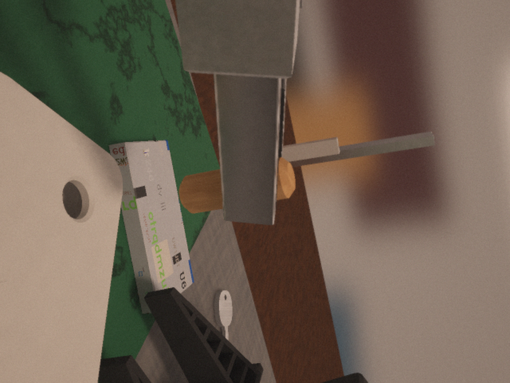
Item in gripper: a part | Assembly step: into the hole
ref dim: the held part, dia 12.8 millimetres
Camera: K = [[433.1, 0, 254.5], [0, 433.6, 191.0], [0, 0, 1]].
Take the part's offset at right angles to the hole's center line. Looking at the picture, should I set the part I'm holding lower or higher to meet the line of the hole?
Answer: higher

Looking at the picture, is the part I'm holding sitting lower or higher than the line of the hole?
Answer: lower

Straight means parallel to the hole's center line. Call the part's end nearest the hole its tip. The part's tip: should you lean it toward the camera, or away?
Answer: toward

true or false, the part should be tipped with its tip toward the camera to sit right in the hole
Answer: true

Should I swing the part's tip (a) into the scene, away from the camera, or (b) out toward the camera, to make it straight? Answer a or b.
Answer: b

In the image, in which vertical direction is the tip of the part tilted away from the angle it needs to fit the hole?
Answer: Down

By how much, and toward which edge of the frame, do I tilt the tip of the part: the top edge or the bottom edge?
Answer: 2° toward the top edge

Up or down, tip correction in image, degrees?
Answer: Up 2°

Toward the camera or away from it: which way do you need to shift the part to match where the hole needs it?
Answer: Toward
